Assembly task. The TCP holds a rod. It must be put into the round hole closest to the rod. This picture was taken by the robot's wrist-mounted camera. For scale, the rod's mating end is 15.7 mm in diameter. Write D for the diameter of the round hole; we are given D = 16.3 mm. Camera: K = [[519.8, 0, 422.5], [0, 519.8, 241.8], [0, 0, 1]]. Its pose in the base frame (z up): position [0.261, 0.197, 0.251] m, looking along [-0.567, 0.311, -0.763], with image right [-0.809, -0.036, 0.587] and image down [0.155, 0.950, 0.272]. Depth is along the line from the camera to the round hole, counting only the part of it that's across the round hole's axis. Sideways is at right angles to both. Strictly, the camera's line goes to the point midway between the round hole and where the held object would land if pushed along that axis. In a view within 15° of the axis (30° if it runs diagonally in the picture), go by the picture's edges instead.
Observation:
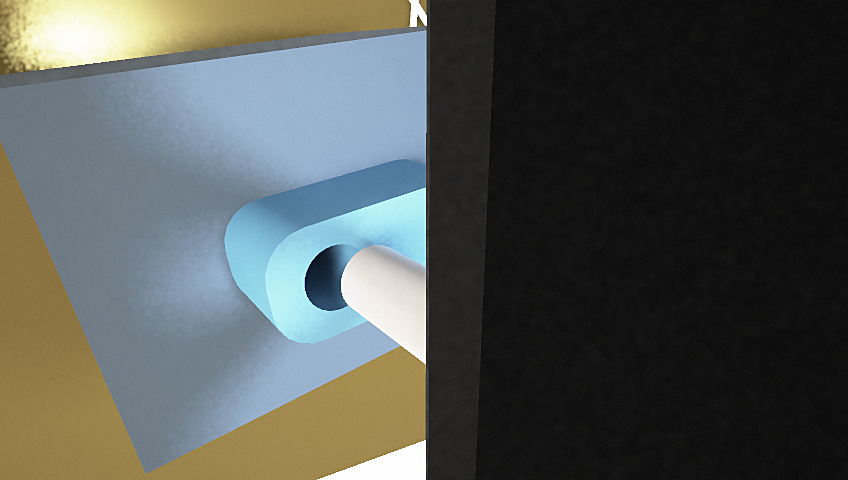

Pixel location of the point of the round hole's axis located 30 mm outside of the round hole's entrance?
(411, 329)

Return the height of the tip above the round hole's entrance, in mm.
9.1 mm

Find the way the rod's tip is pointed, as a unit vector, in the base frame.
[0.00, 0.00, -1.00]

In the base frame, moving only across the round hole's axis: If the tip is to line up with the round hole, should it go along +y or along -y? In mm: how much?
+y, 2.1 mm

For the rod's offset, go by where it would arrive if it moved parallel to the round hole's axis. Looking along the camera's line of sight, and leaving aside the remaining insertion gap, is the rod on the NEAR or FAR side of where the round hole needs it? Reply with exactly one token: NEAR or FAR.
FAR

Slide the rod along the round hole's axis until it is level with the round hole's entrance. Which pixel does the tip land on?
(352, 266)

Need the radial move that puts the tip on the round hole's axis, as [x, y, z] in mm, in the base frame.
[4.1, 2.1, 0.0]

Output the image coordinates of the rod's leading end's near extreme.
(348, 262)

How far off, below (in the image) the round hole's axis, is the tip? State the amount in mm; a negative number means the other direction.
-4.3

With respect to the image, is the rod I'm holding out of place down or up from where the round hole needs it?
up

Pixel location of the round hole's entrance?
(337, 277)

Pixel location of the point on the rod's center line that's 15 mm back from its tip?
(411, 303)

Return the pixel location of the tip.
(372, 278)

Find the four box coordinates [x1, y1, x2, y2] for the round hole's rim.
[304, 244, 367, 310]

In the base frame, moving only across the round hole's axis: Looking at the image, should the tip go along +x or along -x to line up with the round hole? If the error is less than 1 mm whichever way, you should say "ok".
+x

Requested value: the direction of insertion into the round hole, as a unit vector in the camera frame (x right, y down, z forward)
[-0.59, -0.27, 0.76]

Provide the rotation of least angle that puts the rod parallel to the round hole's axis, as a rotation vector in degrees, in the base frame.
[0, 0, 0]

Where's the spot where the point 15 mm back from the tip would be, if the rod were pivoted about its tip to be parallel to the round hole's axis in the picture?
(411, 303)

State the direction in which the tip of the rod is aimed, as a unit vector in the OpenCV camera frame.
[-0.59, -0.27, 0.76]
